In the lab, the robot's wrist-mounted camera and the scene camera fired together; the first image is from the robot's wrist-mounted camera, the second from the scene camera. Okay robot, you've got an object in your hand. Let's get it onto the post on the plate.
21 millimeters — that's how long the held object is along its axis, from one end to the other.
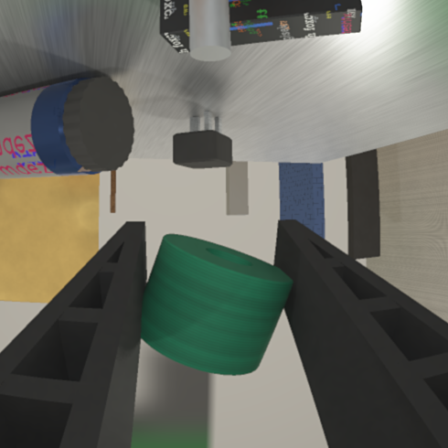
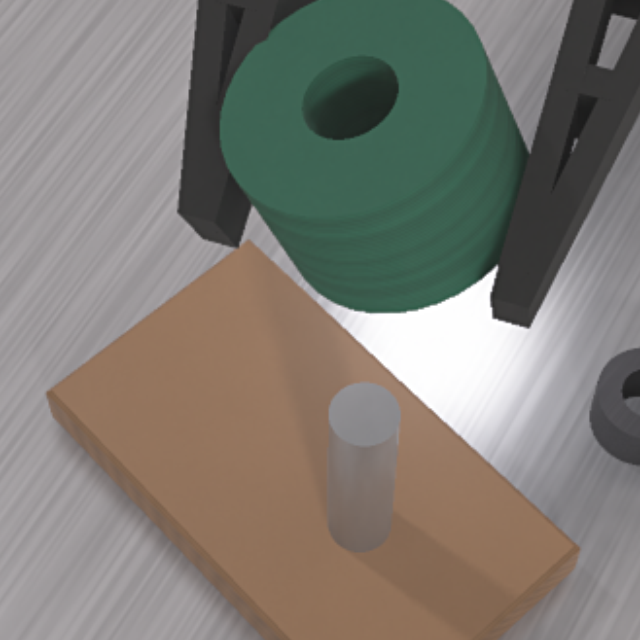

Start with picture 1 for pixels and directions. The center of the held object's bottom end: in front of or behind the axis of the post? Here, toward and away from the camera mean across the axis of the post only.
in front
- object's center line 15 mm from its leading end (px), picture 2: (366, 127)
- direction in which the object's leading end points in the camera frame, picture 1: [0.32, -0.94, 0.05]
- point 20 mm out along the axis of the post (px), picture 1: (212, 135)
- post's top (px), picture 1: (210, 53)
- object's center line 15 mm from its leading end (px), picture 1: (205, 319)
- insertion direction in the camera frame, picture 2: [0.00, 0.49, 0.87]
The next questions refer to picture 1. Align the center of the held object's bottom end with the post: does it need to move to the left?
yes
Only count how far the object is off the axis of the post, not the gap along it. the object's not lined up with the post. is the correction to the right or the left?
to the left
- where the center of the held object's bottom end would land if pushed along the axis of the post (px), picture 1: (225, 47)
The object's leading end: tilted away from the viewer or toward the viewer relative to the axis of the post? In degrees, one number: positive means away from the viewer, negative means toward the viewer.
-4
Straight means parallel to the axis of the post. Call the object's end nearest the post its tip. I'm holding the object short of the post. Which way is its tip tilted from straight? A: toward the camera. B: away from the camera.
A
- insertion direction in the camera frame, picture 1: [0.00, -0.99, 0.16]
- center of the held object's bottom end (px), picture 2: (408, 202)
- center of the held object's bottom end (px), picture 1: (229, 256)
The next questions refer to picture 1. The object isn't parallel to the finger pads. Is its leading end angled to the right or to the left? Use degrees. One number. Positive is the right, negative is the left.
19
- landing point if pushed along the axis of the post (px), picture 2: (393, 397)
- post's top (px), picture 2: (364, 414)
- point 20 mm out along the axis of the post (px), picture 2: (367, 341)
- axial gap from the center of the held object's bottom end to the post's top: 47.1 mm
